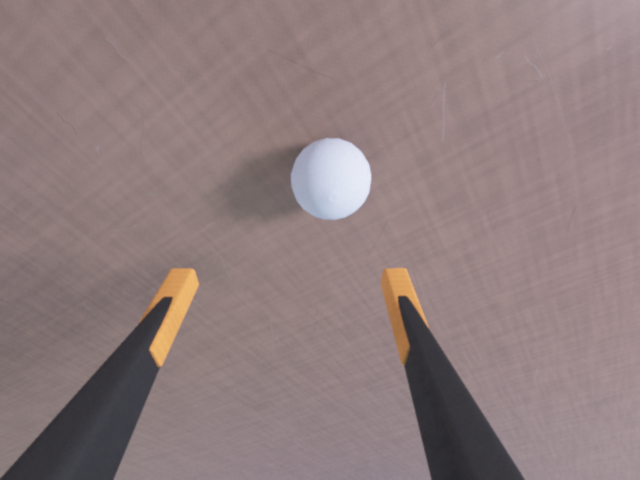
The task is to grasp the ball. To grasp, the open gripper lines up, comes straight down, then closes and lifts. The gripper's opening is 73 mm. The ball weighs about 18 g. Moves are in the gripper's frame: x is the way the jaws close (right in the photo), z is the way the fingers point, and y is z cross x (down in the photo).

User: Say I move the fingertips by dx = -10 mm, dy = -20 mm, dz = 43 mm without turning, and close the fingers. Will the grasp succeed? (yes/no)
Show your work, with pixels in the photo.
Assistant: Open fingertips: (194, 184) and (348, 185)
Their height above the table: 22 mm
Way in: a finger hits the ball at (353, 193).
Answer: no
